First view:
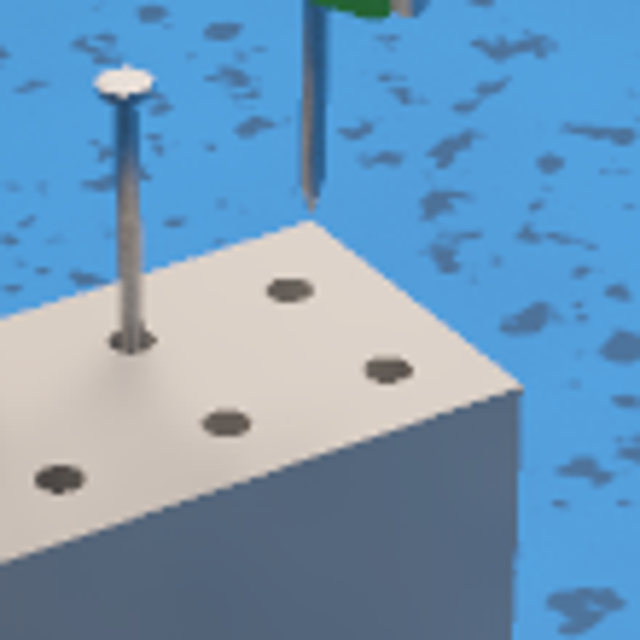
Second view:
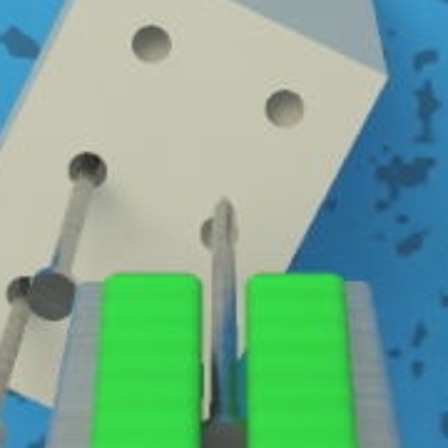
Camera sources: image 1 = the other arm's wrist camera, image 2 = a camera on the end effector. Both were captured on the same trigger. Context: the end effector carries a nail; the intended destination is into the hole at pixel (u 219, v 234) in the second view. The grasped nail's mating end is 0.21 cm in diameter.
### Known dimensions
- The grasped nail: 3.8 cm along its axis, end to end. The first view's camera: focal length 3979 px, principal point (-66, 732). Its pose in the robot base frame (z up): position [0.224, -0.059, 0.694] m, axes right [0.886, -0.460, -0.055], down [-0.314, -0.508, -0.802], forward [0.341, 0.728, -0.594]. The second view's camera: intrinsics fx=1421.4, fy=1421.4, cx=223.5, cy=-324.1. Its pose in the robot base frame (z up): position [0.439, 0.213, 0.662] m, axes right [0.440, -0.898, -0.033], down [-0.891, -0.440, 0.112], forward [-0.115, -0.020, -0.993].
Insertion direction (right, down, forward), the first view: [0.06, 0.80, 0.59]
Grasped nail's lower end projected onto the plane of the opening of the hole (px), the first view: (310, 364)
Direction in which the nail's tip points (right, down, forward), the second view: [0.00, -0.12, 0.99]
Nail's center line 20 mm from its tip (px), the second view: (223, 312)

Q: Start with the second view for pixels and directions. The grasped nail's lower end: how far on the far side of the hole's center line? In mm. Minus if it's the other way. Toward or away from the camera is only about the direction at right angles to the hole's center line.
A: -11.7

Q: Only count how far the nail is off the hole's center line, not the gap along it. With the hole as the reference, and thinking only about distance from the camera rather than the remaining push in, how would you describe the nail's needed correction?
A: Further from the camera
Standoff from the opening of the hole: 14.7 mm
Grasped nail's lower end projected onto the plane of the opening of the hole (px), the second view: (228, 131)
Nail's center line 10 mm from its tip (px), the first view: (314, 105)
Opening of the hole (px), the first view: (226, 423)

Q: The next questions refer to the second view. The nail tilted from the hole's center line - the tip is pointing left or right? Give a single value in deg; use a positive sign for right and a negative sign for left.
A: -2

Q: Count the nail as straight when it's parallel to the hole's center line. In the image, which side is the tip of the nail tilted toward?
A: Left
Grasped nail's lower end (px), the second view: (223, 196)
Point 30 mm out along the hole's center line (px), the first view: (222, 101)
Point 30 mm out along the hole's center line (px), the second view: (207, 407)
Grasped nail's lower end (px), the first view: (310, 212)

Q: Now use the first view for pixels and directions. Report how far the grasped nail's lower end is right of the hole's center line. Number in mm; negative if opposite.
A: +7.1

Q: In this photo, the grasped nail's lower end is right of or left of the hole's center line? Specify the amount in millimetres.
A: 7.1 mm right

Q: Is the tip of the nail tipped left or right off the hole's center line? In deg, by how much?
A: 1° left

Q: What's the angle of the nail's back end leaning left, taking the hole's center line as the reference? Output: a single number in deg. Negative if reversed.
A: -1
